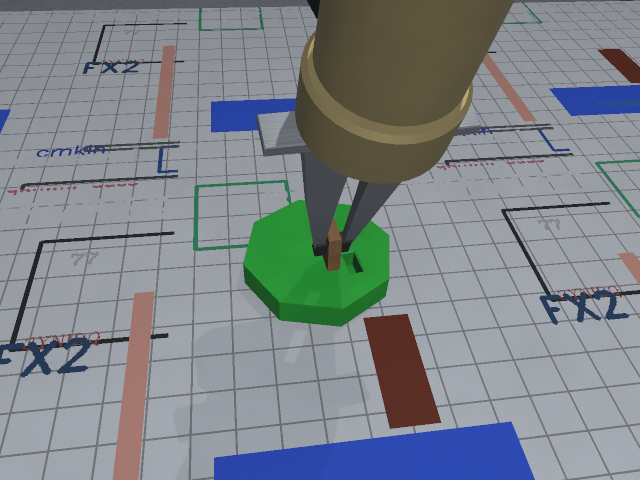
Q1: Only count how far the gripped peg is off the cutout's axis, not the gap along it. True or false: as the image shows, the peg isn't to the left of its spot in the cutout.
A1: False

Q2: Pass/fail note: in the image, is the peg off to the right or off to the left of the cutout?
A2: Off to the left

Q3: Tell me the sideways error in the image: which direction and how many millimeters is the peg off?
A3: Left, 14.5 mm

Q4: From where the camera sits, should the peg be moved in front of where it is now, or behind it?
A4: behind
